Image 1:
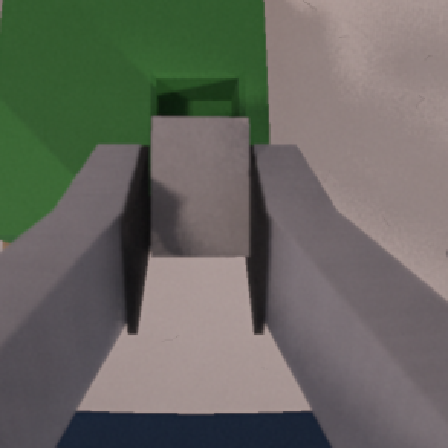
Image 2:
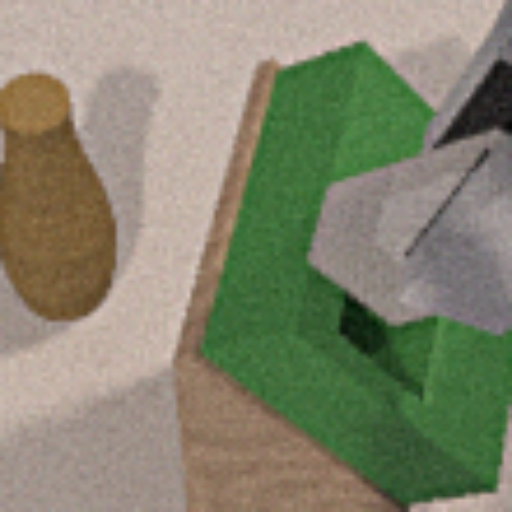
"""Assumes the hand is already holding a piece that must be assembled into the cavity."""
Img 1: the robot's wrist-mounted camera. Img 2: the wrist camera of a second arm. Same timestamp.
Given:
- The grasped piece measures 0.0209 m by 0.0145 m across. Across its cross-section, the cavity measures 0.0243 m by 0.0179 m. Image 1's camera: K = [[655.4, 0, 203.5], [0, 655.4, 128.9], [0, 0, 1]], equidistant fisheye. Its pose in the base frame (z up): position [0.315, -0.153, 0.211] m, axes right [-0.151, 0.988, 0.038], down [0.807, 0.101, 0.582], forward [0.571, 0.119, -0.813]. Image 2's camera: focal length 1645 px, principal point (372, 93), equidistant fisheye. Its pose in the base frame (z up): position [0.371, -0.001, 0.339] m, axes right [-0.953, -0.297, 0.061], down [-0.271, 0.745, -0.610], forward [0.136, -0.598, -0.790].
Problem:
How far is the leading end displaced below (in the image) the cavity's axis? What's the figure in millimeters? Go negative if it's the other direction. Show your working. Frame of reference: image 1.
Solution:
Leading end at (187, 200), cavity at (198, 130)
Gap along the axis ≈ 3.7 mm
Pushed straight in, it lands at (186, 203)
Its miss has a component of 72.9 px toward the bottom of the picture
Scale that way ≈ 4.7 px/mm
Offset = 72.9 / 4.7 = 15.5 mm
So: 15.5
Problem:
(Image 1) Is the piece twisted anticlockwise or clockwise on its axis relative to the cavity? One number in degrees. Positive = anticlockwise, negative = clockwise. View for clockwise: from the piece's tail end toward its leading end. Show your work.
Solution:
Across its leading end, its midline runs from (150, 200) to (223, 200)
Matched to the cavity, that would run from (150, 200) to (223, 200)
So it's rolled about 0°
So: 0
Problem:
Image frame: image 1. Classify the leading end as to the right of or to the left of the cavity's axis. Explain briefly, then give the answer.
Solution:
Leading end at (187, 200), cavity at (198, 130)
Gap along the axis ≈ 3.7 mm
Pushed straight in, it lands at (186, 203)
Its miss has a component of 11.0 px to the left
Scale that way ≈ 4.79 px/mm
Offset = 11.0 / 4.79 = 2.3 mm
So: Left
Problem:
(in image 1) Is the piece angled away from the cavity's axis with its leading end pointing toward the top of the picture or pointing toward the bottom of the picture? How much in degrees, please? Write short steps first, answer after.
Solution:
Leading end at (187, 200)
30 mm back along its center line: (198, 189)
If it were straight, that would be at (191, 173)
The difference has a component of 15.4 px toward the bottom of the picture
At about 6.33 px/mm, that's 15.4 / 6.33 = 2.4 mm
Its tail end leans asin(2.4 / 30) = 5° that way, so its leading end points toward the top of the picture
So: Up, 5°
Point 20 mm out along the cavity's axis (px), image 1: (202, 103)
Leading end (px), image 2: (361, 256)
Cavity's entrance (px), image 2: (395, 320)
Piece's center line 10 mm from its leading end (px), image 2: (407, 242)
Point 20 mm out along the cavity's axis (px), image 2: (494, 297)
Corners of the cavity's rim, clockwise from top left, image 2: (362, 238), (444, 311), (427, 400), (342, 330)
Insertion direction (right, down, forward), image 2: [-0.79, 0.26, 0.56]
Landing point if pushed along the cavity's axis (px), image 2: (343, 260)
